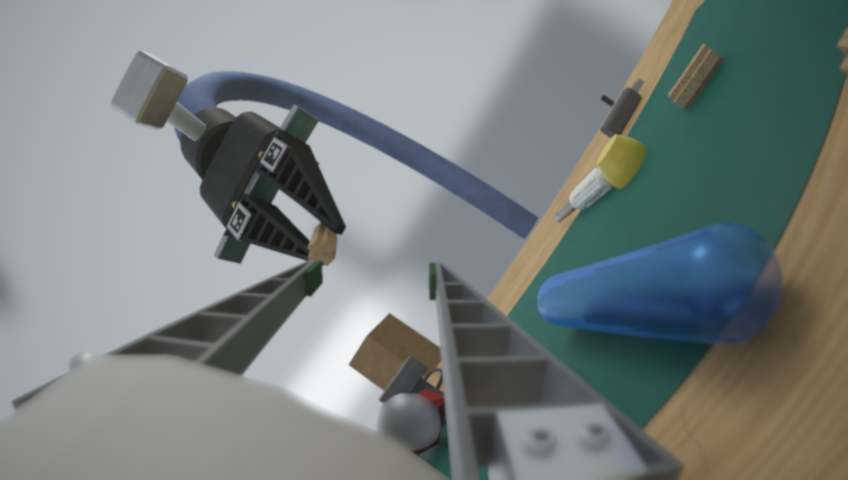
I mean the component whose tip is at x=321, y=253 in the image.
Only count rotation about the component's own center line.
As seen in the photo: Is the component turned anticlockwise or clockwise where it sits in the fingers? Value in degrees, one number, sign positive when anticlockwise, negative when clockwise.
-15

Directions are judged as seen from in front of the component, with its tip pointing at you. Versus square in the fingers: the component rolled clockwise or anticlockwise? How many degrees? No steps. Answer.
Clockwise, 15 deg

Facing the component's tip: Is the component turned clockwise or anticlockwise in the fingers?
Clockwise

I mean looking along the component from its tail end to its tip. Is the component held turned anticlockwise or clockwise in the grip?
Anticlockwise
